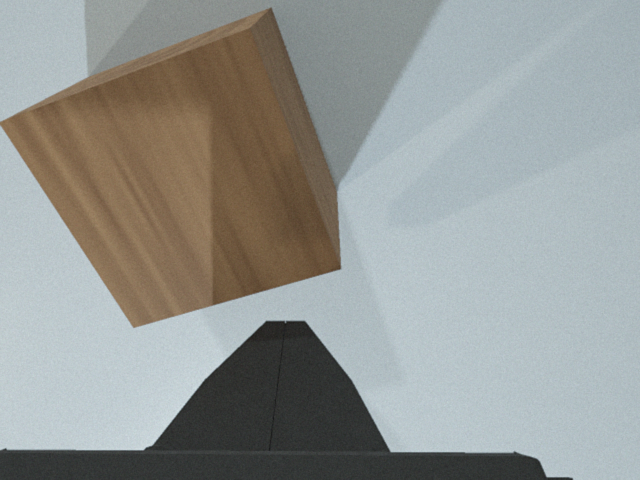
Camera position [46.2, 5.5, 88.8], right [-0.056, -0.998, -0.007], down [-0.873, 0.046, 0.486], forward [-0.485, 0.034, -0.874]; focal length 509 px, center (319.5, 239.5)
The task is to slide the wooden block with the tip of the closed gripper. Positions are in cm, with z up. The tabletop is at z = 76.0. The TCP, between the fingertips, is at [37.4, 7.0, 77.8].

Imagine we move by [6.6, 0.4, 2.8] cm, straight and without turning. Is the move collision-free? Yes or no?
No

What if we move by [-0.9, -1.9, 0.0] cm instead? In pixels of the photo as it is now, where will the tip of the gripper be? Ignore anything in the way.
[357, 351]

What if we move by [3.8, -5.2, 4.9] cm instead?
[583, 321]
